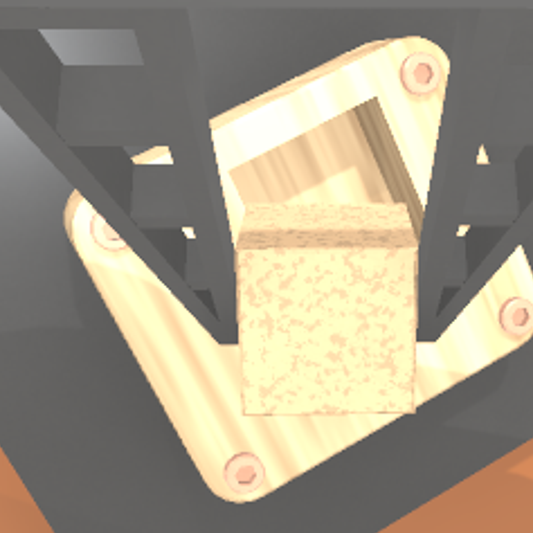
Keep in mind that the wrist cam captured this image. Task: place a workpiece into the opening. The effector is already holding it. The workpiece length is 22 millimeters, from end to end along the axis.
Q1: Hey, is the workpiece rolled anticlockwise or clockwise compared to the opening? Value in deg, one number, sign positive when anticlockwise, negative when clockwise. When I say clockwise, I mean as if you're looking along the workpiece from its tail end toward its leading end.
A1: -23
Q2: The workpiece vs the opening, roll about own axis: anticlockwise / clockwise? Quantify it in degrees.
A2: clockwise, 23°
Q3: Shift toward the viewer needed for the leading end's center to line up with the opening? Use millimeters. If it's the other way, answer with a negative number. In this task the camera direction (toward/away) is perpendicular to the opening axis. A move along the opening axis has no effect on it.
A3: -0.4
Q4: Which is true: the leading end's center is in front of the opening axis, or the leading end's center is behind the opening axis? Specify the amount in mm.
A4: in front, 0.4 mm
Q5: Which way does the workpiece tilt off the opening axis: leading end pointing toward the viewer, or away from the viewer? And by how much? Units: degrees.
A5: away, 13°
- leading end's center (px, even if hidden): [327, 277]
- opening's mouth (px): [337, 209]
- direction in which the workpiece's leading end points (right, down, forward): [-0.05, -0.36, 0.93]
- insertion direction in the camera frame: [-0.35, -0.21, 0.91]
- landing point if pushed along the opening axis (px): [310, 269]
